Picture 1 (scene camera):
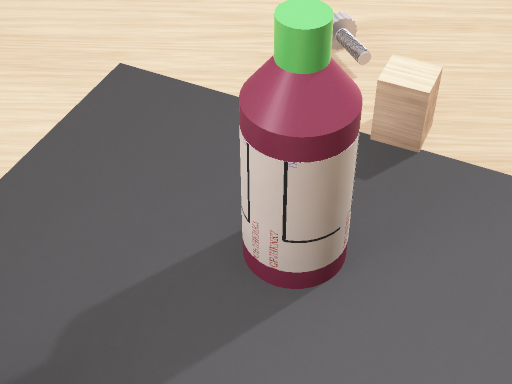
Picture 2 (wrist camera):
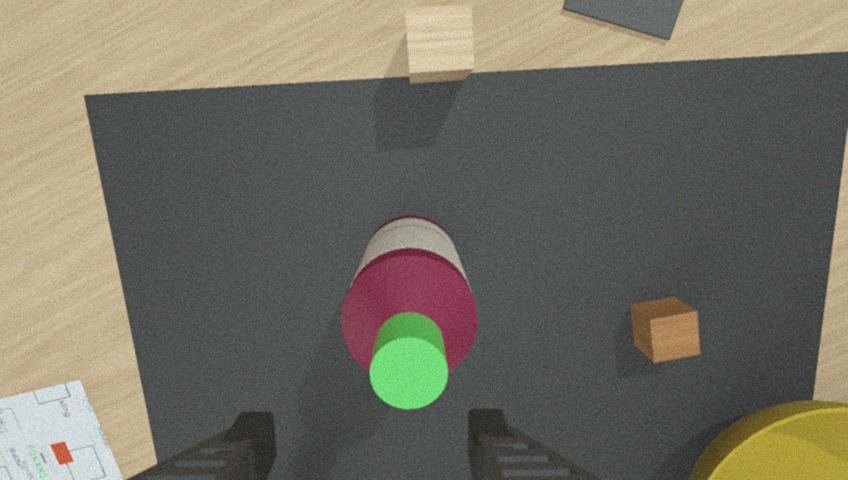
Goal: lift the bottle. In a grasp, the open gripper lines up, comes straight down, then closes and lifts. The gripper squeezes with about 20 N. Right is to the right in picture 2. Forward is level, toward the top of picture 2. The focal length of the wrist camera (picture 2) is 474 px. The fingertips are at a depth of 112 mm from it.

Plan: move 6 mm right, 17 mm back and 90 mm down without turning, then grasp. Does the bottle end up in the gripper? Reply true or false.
true

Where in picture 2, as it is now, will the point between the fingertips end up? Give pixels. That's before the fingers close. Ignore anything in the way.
(405, 341)

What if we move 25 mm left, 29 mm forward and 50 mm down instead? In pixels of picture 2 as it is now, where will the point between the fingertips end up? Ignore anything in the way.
(305, 260)

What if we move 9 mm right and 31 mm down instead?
(410, 369)

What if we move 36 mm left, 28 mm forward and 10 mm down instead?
(222, 308)

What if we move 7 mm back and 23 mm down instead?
(379, 407)

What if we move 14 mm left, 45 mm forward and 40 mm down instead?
(333, 217)

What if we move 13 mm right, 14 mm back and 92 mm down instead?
(420, 331)

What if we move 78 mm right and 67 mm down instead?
(594, 321)
